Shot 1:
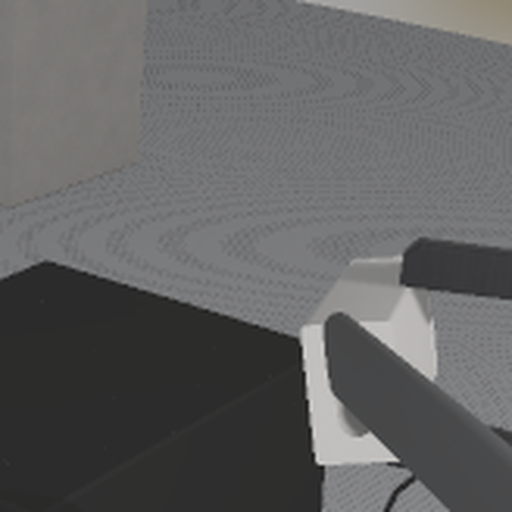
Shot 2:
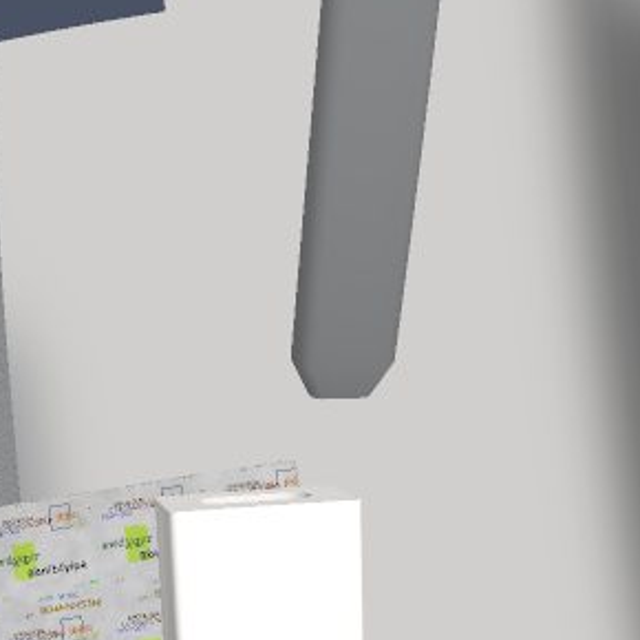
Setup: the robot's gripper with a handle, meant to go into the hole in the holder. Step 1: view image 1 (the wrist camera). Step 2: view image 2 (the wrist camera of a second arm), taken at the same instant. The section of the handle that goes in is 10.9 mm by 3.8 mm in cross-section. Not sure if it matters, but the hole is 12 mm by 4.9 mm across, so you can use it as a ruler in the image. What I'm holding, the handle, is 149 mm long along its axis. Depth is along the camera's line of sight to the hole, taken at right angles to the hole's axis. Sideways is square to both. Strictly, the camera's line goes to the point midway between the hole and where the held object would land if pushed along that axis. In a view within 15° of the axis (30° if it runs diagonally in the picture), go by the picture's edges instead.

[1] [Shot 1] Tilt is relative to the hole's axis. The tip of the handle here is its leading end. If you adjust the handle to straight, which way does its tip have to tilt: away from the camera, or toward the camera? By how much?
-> Toward the camera, 15 degrees
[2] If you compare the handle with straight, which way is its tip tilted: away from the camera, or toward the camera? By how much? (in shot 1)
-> Away from the camera, 15 degrees
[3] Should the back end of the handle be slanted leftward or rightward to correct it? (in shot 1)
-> It should be slanted leftward.
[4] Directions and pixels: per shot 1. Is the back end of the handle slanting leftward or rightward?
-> It slants rightward.
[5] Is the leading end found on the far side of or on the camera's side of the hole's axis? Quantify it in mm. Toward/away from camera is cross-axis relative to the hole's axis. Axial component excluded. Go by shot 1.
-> 7.8 mm to the camera's side
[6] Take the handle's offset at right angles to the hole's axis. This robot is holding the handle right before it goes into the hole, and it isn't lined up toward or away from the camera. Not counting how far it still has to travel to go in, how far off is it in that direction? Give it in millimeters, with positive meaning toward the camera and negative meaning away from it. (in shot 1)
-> +7.8 mm
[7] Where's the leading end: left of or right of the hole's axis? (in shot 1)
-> left
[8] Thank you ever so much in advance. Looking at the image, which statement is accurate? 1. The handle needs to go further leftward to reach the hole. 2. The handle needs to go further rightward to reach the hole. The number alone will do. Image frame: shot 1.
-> 2
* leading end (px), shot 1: (333, 348)
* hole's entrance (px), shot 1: (353, 394)
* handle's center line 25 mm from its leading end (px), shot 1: (389, 399)
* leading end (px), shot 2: (339, 393)
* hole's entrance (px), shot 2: (254, 497)
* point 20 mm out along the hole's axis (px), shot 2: (247, 303)
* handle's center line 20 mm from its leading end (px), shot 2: (359, 210)
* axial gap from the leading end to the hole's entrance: 10.4 mm
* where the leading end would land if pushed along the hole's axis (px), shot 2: (341, 492)
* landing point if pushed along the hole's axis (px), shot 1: (347, 326)
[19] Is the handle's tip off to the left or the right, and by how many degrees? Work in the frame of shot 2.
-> The left, 6°
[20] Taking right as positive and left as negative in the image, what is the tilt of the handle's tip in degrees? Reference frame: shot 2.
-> -6°
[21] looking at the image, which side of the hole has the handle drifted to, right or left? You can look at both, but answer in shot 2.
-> right
